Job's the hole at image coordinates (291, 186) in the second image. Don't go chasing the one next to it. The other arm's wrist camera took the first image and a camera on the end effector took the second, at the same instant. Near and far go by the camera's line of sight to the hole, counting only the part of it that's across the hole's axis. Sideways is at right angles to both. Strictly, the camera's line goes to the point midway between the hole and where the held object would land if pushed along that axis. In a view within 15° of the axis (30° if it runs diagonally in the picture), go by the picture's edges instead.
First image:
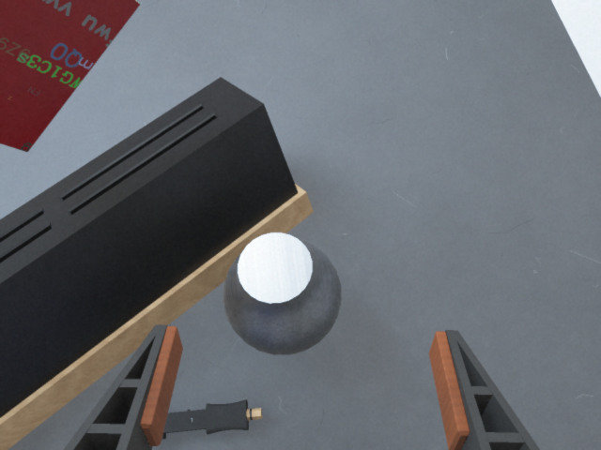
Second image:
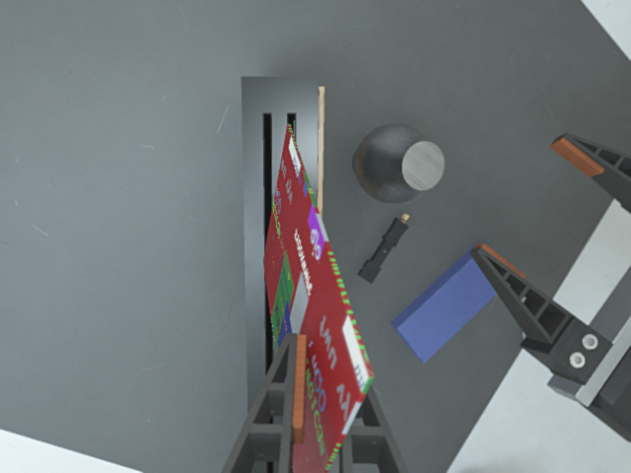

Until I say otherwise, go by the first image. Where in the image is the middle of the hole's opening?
(145, 161)
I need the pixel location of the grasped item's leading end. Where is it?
(81, 80)
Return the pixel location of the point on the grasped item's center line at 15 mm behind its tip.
(30, 55)
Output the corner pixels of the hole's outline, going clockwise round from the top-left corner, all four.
(68, 210), (213, 113), (217, 116), (71, 214)
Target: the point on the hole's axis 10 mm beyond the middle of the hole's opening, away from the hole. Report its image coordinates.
(129, 138)
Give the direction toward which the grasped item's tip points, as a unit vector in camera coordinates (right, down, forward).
[0.46, 0.17, 0.87]
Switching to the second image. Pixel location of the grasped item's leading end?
(274, 200)
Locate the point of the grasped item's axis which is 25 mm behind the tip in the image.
(285, 248)
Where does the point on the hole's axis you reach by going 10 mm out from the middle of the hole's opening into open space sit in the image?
(289, 189)
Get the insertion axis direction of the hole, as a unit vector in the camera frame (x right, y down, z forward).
[0.02, -0.20, 0.98]
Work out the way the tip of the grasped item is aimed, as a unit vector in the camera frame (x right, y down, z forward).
[-0.18, -0.63, 0.76]
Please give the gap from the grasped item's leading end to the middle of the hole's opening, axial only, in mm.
30.6
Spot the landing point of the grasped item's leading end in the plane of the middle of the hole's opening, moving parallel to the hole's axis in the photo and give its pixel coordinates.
(282, 191)
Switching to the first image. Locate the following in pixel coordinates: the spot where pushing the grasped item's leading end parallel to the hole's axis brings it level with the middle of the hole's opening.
(137, 160)
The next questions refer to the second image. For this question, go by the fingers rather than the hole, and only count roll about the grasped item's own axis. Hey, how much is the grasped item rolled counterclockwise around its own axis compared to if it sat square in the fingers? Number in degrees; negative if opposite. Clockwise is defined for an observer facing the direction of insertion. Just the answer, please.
-12
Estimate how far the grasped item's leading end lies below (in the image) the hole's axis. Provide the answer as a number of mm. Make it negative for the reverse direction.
1.8
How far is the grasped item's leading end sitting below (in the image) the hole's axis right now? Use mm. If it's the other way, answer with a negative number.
1.8
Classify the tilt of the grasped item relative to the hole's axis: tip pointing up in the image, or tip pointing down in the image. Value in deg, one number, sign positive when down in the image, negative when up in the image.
-28
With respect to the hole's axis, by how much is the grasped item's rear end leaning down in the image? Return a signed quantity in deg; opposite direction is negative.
28
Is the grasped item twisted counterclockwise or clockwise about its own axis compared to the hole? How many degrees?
9 degrees clockwise
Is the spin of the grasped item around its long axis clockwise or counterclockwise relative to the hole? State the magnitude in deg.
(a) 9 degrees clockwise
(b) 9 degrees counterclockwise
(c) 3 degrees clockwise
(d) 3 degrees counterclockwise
a
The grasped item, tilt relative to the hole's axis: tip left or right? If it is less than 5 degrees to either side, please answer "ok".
Left
